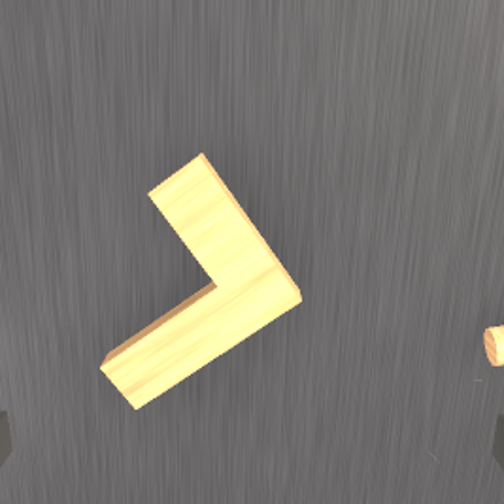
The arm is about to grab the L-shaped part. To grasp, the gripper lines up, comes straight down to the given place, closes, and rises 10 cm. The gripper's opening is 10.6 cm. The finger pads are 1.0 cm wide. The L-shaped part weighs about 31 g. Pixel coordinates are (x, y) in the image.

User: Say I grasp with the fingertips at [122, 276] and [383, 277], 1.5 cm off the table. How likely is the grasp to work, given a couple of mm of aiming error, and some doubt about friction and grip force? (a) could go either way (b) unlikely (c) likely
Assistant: a
